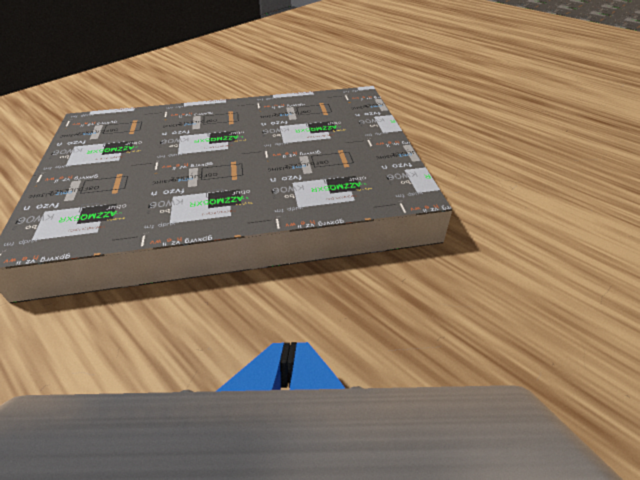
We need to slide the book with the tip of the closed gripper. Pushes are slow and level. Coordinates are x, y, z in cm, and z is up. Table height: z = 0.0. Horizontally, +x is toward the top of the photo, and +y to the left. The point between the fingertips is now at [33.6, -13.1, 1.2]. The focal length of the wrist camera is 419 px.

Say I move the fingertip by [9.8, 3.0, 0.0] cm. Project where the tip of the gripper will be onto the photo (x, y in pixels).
[241, 181]

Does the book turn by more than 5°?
No

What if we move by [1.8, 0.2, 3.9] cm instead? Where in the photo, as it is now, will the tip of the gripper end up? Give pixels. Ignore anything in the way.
[280, 232]

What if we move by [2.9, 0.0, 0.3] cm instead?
[294, 280]
